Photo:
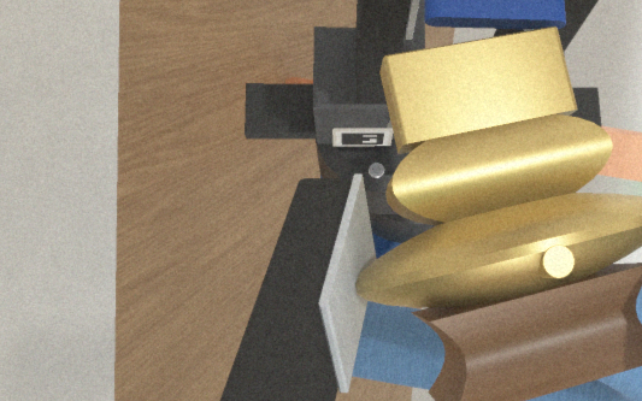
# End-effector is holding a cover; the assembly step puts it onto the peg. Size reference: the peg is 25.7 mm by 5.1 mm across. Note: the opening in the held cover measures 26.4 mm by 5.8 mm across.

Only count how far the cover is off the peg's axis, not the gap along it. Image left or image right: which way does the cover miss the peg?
Image left
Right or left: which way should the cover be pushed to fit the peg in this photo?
It should be pushed to the right.
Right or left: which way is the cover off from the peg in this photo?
It's off to the left.
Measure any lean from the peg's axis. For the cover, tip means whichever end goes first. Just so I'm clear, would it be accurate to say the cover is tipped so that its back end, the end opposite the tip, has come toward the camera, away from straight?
No
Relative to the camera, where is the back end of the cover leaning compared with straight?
Away from the camera
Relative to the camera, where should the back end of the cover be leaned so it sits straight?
Toward the camera
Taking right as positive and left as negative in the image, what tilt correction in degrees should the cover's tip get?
11°
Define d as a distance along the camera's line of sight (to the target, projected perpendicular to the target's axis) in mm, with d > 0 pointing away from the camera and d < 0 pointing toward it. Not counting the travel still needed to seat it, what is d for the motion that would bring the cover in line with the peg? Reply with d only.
-3
